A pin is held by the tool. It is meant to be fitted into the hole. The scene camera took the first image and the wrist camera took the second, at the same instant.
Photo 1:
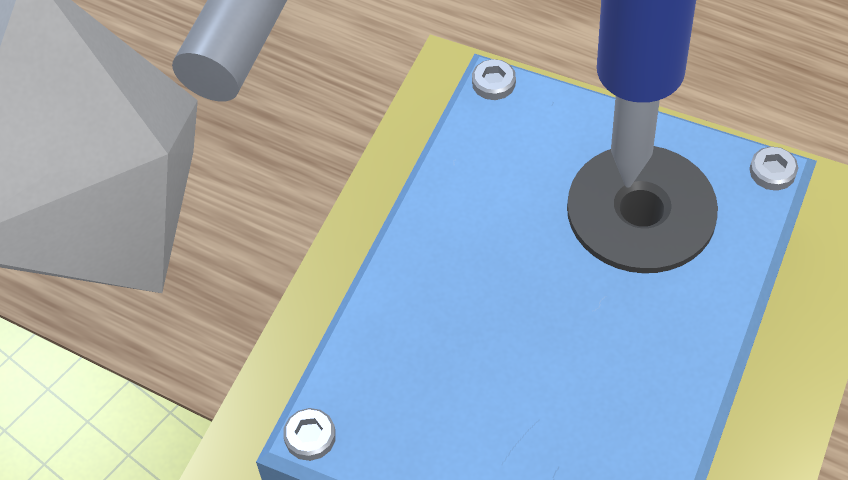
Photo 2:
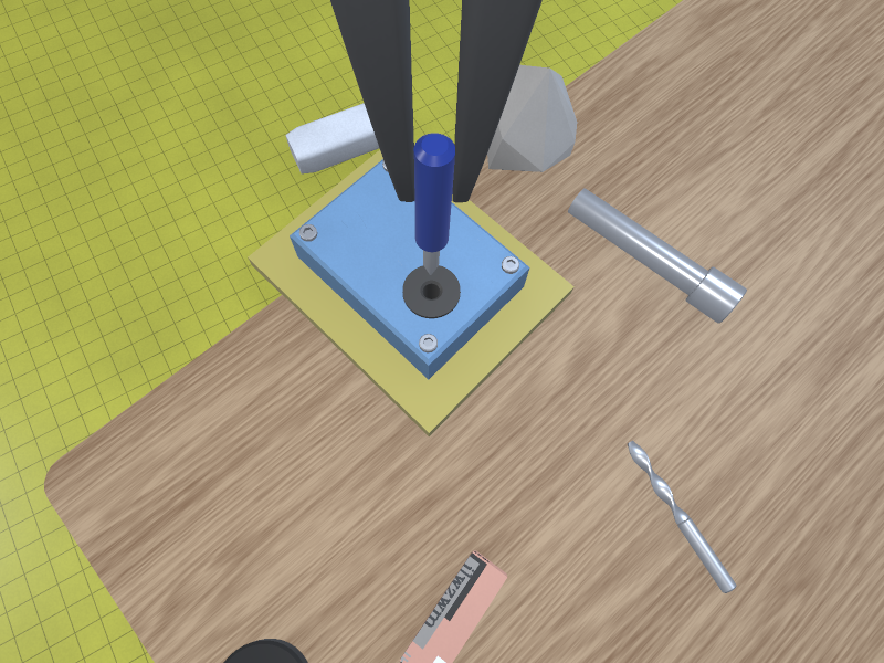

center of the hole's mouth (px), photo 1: [642, 204]
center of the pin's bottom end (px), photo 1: [627, 185]
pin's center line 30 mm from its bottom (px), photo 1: [643, 44]
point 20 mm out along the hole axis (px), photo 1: [657, 120]
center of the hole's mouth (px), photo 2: [431, 290]
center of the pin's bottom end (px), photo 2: [430, 274]
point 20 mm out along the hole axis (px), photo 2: [431, 265]
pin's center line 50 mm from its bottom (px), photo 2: [433, 194]
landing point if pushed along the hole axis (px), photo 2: [430, 282]
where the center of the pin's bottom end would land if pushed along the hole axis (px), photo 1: [623, 213]
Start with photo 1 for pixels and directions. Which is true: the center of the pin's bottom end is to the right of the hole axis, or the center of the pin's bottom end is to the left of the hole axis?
left
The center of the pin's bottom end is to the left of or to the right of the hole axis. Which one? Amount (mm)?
left, 2.5 mm
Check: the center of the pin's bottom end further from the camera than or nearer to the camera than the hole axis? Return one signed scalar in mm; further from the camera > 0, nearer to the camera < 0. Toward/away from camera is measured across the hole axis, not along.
-2.0
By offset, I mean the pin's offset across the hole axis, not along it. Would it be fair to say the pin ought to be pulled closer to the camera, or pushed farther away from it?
pushed
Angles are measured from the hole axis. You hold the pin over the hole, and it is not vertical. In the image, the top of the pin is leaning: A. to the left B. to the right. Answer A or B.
A
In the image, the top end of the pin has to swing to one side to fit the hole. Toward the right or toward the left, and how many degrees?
Toward the right, 2°
